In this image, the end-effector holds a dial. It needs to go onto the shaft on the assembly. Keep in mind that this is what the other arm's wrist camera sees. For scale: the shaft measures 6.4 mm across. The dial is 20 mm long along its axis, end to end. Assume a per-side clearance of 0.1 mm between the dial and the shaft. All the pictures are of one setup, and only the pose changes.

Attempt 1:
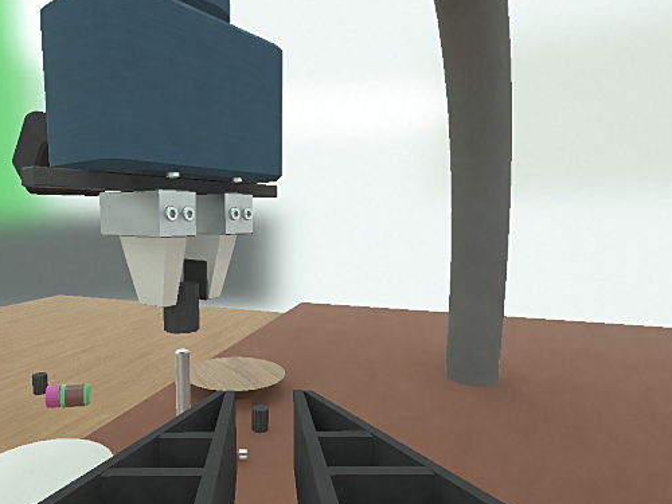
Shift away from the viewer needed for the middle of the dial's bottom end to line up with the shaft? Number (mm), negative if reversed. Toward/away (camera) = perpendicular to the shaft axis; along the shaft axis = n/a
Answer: +4
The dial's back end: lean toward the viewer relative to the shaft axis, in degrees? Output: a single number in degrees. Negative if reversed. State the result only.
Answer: 0.0
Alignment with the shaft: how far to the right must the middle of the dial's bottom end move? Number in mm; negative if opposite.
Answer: 0
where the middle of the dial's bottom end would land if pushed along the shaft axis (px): (182, 353)
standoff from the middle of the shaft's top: 11 mm

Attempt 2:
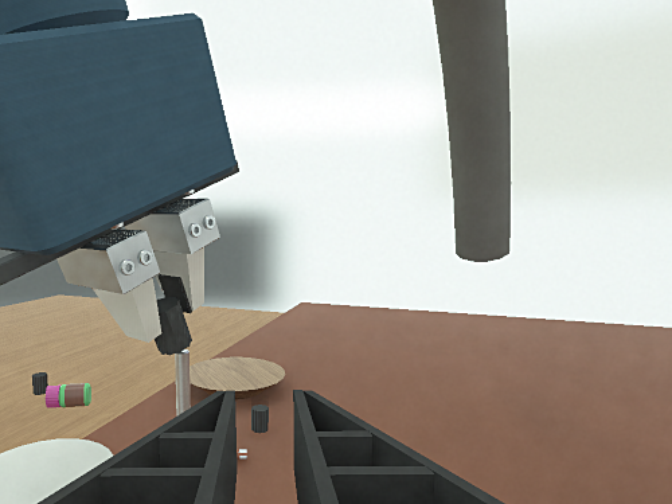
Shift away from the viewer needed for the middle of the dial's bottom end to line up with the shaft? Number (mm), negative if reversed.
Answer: +3
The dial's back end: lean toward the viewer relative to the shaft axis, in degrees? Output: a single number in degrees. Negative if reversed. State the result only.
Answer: +14.2
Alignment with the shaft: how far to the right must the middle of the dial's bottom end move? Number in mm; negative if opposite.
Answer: +3
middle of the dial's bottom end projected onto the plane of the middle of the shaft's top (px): (175, 352)
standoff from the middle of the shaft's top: 3 mm

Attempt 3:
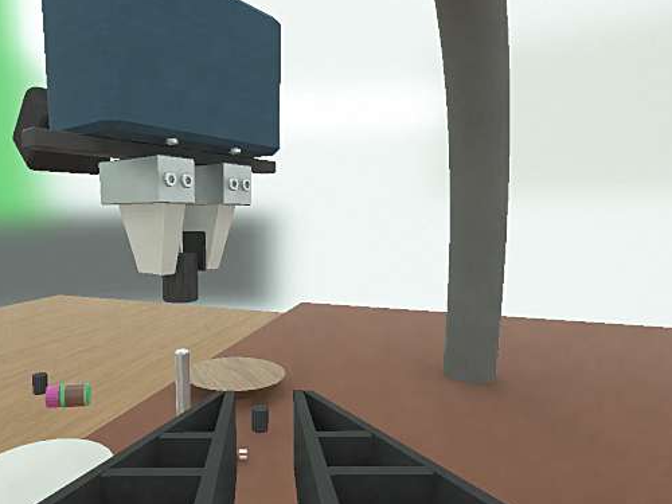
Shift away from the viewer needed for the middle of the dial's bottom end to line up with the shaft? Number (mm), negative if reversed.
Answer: 0
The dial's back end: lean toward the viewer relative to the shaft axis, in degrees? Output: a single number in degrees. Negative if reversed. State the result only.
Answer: 0.0
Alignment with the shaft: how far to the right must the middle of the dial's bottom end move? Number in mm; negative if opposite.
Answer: 0
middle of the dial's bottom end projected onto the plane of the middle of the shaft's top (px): (182, 350)
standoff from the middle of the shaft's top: 23 mm

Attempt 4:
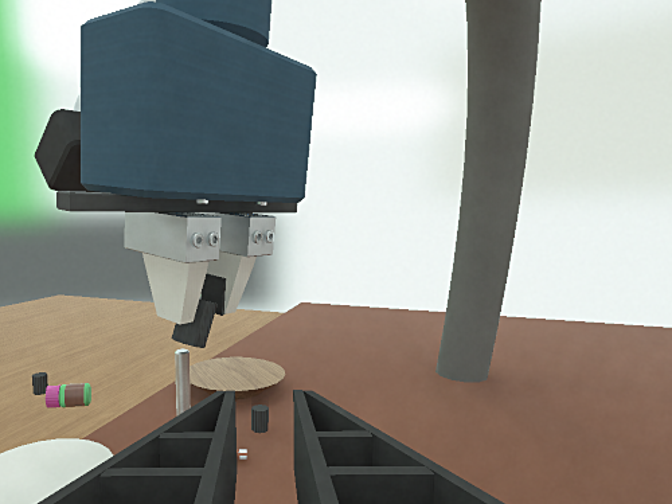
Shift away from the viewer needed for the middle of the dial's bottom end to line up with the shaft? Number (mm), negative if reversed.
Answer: +3
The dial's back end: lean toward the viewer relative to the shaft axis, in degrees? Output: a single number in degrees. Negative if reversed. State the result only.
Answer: -8.8
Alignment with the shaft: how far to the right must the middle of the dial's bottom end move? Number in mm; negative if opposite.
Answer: -3
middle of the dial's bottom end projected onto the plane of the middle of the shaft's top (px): (188, 351)
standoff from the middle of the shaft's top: 4 mm

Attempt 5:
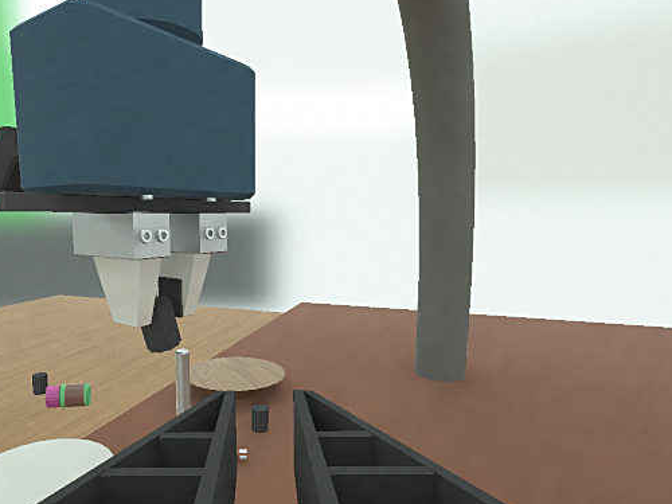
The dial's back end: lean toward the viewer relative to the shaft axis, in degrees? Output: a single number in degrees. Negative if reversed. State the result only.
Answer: +10.7
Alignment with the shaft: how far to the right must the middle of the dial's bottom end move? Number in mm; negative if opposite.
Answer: +8
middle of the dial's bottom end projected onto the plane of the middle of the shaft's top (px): (164, 351)
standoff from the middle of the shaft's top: 3 mm
